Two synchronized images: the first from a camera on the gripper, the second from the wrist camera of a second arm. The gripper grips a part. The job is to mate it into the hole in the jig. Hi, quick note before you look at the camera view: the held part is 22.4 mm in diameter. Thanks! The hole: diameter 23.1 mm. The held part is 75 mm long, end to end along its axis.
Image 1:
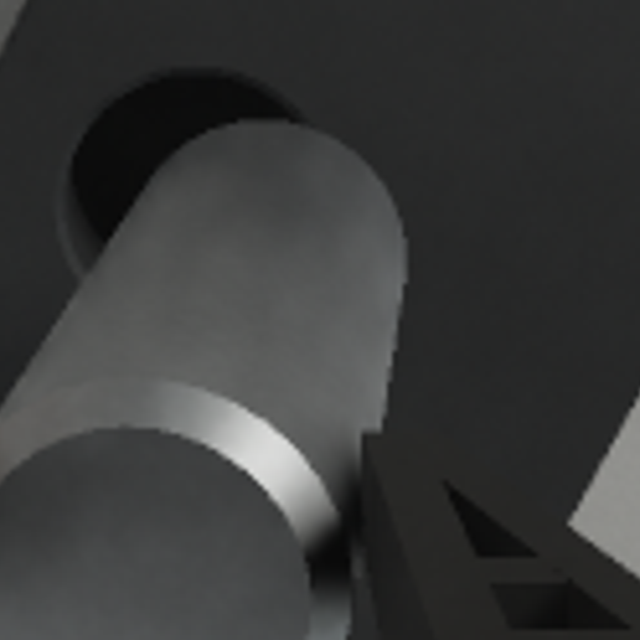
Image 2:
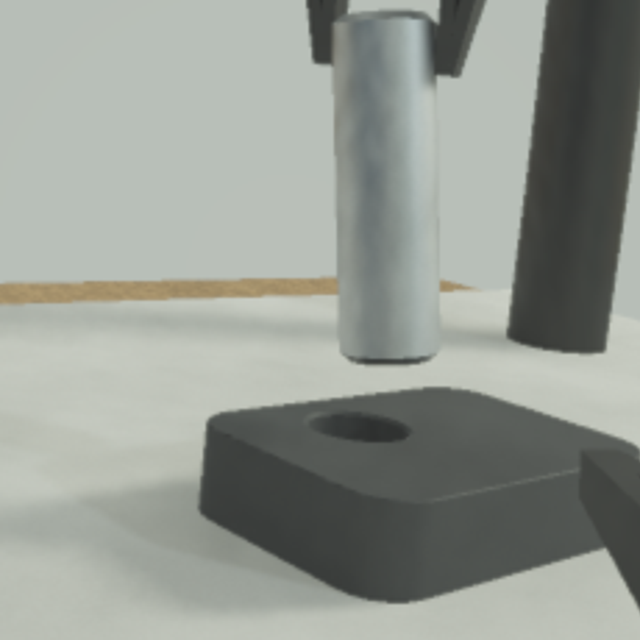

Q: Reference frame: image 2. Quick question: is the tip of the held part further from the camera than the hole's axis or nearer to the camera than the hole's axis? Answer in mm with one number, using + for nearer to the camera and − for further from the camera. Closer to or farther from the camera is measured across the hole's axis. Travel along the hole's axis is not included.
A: 1.8
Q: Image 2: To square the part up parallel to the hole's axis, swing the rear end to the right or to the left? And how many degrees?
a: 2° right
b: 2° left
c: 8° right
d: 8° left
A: c
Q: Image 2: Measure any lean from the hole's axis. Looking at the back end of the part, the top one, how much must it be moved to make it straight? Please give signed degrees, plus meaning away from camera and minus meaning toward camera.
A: -2°
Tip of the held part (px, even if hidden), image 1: [268, 251]
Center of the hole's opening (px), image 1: [195, 204]
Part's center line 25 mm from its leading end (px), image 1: [235, 335]
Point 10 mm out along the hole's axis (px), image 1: [197, 231]
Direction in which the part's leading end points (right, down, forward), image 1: [0.14, -0.17, 0.98]
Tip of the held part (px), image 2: [389, 359]
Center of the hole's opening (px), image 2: [358, 425]
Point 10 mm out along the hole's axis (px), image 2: [362, 382]
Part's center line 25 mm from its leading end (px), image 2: [387, 246]
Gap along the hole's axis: 16.5 mm
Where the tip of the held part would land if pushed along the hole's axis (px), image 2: [381, 431]
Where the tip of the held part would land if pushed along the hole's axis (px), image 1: [259, 206]
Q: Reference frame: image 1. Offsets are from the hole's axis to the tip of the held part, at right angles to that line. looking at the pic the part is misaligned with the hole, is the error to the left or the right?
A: to the right
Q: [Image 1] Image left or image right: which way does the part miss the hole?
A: Image right
